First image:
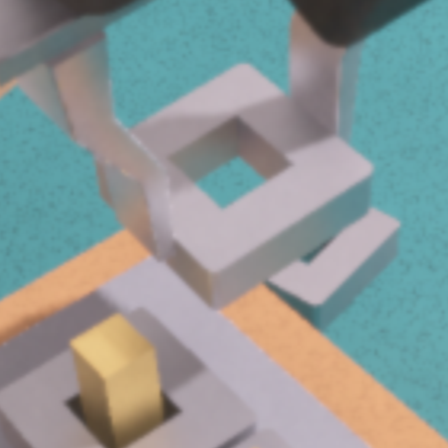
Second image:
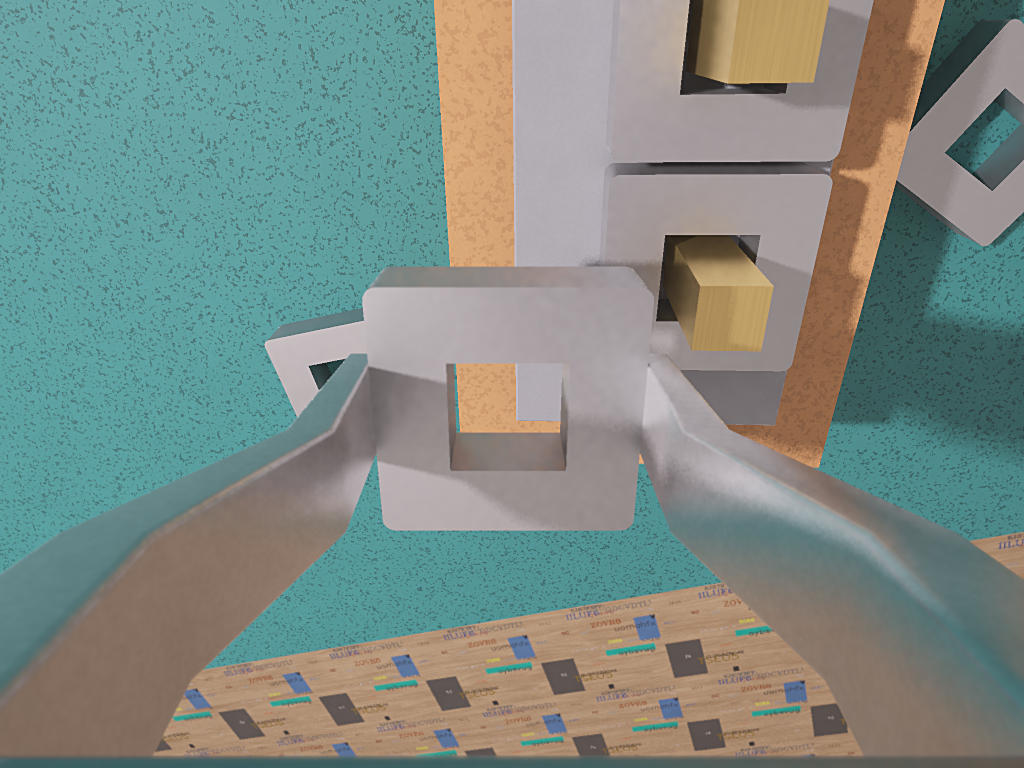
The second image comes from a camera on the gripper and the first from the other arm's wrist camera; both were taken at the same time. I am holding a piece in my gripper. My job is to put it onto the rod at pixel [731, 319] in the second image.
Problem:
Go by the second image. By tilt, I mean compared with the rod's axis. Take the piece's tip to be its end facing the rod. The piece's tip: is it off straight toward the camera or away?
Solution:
Away, by 4.3°.
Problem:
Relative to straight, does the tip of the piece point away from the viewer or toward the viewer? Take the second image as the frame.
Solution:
away
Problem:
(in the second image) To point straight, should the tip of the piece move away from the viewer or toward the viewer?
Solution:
toward
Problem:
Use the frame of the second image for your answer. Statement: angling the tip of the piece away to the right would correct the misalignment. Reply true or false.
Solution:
true
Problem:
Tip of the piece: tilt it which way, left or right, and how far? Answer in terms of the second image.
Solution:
4.7° to the right
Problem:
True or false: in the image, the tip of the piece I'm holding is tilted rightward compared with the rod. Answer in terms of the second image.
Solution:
False
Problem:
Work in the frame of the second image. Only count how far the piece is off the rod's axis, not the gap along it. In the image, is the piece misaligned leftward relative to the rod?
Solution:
Yes
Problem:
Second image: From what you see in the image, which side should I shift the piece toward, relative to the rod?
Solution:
The right
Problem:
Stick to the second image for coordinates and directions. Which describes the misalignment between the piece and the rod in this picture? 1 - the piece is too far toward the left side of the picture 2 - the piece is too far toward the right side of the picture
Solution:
1
